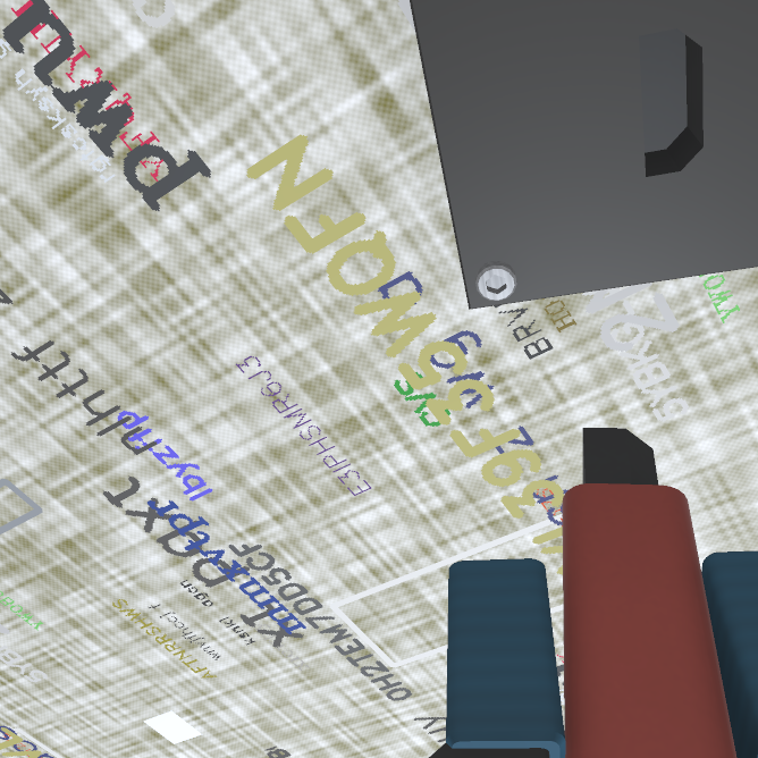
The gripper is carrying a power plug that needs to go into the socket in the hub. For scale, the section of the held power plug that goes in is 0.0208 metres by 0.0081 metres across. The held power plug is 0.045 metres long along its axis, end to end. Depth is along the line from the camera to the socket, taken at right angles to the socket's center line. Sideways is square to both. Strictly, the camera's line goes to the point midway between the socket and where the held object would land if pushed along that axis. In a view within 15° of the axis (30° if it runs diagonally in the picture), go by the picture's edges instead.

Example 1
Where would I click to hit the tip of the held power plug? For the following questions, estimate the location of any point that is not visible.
(615, 490)
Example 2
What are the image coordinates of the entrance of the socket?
(672, 104)
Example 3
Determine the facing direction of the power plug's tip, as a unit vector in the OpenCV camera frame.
[0.16, -0.55, 0.82]
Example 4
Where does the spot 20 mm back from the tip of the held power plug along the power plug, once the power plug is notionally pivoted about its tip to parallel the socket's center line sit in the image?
(648, 629)
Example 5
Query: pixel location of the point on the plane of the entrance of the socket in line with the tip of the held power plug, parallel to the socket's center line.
(572, 306)
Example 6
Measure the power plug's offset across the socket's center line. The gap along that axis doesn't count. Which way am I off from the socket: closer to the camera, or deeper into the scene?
Deeper into the scene.
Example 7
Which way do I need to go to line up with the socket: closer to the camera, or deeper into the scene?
Closer to the camera.
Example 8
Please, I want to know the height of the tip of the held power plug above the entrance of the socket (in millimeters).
44.9 mm
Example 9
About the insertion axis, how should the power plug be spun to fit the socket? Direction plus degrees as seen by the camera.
CCW 5°
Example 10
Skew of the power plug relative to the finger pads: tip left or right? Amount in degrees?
right, 6°
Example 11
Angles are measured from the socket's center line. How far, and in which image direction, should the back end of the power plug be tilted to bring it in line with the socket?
6° to the right
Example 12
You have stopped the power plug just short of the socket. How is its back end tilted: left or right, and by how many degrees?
Left, 6°
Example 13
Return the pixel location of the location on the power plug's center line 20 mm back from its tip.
(628, 631)
